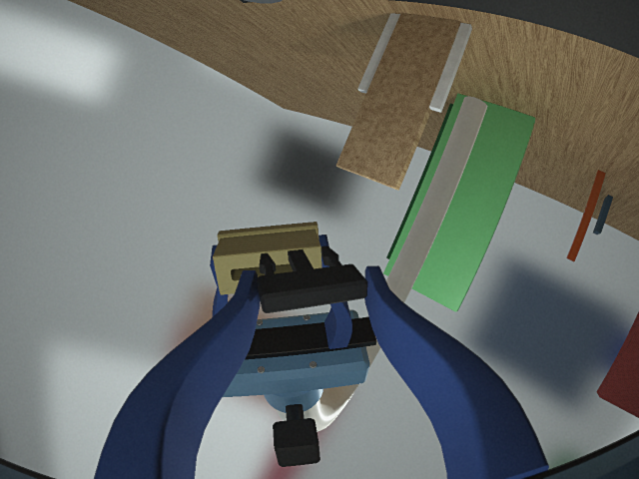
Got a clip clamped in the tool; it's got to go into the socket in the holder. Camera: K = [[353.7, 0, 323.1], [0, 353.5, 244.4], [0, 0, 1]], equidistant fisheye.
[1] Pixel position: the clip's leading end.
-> (295,254)
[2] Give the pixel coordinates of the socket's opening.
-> (268,271)
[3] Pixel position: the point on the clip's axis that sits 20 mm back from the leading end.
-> (305,275)
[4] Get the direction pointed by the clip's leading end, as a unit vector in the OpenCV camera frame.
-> [-0.26, -0.36, 0.90]
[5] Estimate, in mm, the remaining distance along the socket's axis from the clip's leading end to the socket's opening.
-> 4 mm
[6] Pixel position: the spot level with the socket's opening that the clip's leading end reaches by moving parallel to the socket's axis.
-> (294,250)
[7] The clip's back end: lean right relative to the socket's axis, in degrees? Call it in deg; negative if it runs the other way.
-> +8
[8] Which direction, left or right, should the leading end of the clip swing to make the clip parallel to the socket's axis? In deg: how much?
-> 8° right
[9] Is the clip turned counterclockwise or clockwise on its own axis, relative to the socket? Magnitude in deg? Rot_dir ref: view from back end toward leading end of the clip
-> 2° clockwise
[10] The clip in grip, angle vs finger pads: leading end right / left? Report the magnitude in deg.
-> 12° left
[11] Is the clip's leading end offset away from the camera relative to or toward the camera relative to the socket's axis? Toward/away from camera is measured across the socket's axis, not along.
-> Toward
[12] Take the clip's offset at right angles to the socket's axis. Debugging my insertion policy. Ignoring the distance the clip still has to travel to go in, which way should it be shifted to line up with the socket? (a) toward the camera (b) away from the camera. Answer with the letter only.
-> b
